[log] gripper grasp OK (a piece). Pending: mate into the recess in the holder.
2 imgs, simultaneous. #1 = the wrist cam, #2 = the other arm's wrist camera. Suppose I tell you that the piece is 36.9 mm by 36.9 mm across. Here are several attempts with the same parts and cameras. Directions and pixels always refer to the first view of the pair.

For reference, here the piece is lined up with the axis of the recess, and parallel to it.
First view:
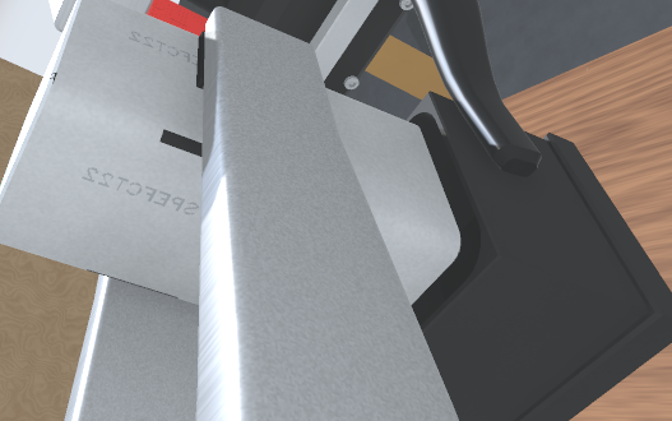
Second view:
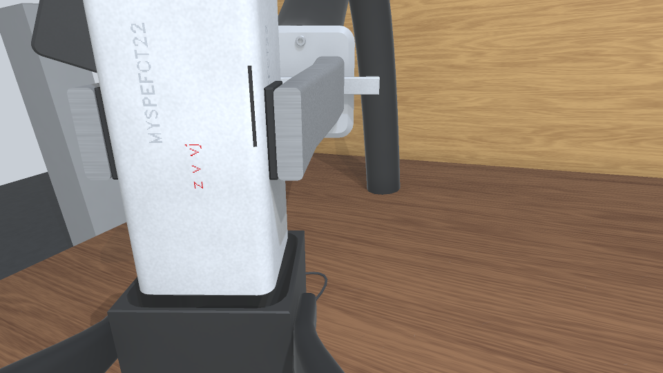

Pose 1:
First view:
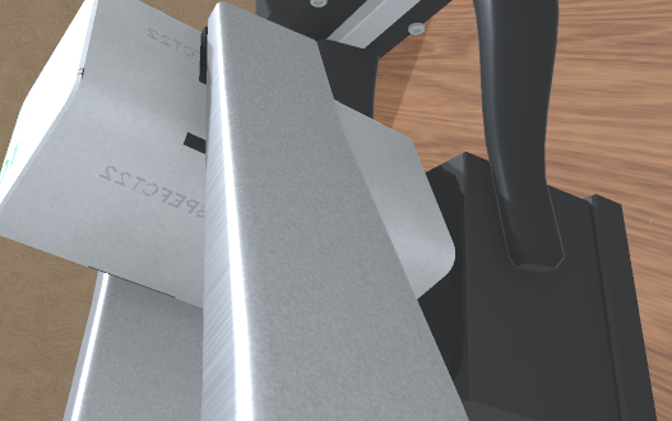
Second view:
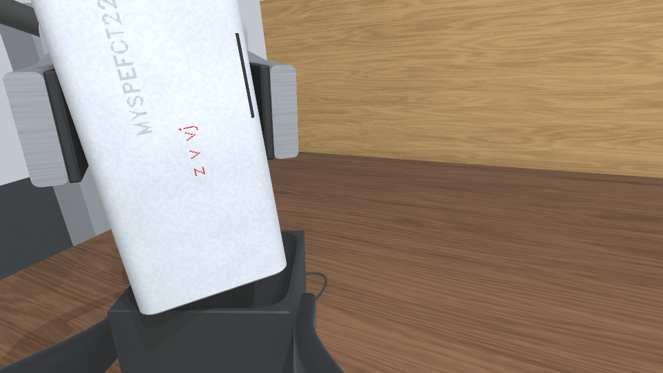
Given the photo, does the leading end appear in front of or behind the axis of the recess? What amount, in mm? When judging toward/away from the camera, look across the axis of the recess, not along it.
Behind, 2.1 mm

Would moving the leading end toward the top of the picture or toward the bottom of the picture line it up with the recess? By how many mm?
Down, 7.6 mm
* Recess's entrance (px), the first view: (393,287)
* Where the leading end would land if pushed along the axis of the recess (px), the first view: (397,250)
